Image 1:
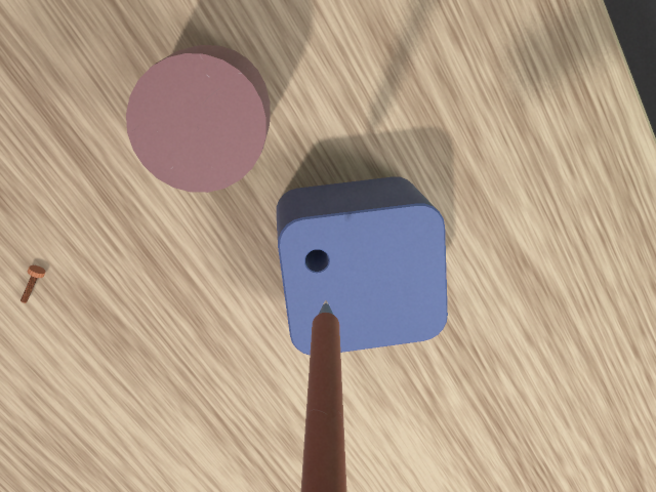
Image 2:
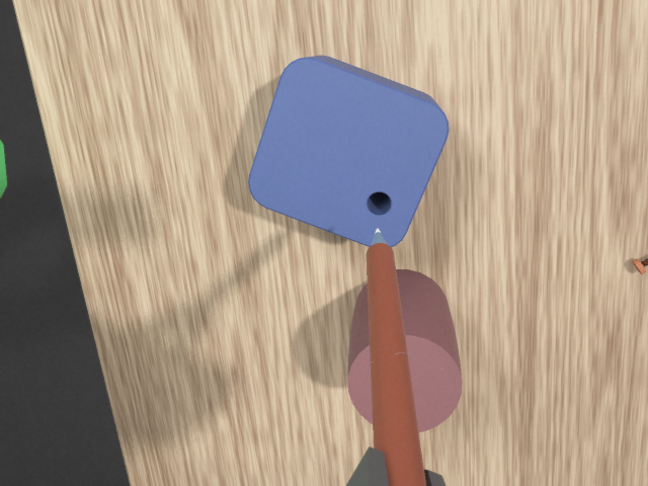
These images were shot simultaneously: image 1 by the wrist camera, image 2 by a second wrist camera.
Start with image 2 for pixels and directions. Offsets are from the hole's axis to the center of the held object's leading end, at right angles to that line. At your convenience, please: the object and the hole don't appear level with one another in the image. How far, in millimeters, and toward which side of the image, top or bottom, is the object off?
Toward the top, 1 mm
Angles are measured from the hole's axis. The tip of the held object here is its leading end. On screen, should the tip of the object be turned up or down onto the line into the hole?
down
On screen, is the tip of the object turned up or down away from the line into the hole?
up
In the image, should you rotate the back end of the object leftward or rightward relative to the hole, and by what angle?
Leftward, 3°
